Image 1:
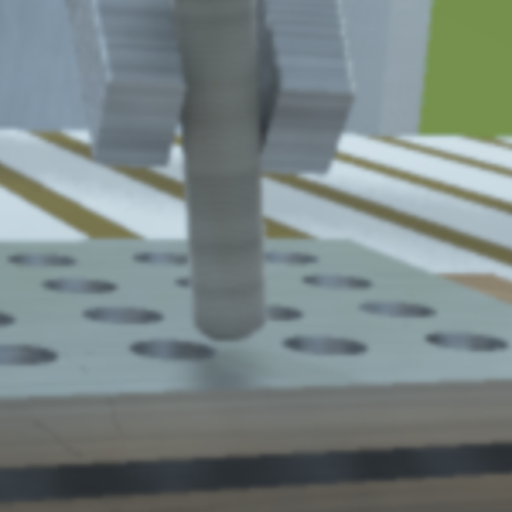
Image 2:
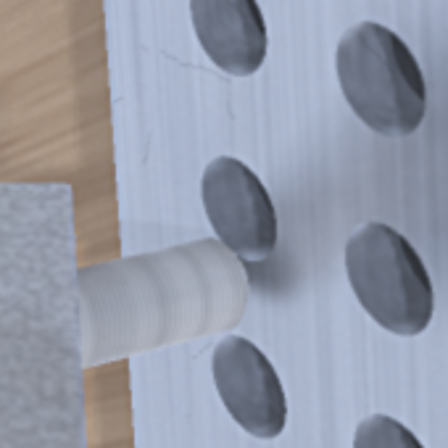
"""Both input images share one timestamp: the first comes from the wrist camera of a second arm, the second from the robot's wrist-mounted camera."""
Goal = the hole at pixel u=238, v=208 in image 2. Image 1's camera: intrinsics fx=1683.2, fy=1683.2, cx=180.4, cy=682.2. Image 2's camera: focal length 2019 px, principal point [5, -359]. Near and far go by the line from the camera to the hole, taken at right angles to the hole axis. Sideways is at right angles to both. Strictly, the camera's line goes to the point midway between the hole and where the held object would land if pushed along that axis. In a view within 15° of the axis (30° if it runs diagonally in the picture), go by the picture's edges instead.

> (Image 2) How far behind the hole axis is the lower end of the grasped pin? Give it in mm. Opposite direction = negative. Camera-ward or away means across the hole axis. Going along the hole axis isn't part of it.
3.4
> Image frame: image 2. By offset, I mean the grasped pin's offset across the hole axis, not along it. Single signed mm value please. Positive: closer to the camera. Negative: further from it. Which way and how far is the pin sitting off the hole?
-3.4
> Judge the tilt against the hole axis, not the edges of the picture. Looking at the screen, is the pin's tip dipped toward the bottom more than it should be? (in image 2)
Yes
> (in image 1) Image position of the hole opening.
[173, 349]
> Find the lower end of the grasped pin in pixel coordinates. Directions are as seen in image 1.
[230, 333]
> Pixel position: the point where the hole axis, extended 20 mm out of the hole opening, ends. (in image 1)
[184, 136]
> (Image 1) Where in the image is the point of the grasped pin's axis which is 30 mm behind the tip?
[214, 10]
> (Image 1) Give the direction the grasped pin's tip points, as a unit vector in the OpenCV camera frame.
[0.06, 0.85, 0.52]
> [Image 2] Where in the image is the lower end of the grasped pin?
[229, 280]
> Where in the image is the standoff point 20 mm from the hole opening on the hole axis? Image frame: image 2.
[49, 299]
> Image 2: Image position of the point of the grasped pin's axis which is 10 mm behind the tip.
[131, 305]
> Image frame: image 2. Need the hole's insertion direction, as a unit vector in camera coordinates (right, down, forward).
[0.79, -0.18, 0.59]
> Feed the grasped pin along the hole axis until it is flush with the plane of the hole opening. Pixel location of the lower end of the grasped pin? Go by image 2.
[242, 274]
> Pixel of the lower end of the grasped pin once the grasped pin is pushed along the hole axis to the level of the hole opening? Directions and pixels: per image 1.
[229, 348]
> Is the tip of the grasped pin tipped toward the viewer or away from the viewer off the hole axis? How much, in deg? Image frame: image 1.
Away, 7.6°
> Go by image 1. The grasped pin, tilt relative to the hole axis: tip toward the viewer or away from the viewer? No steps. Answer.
Away
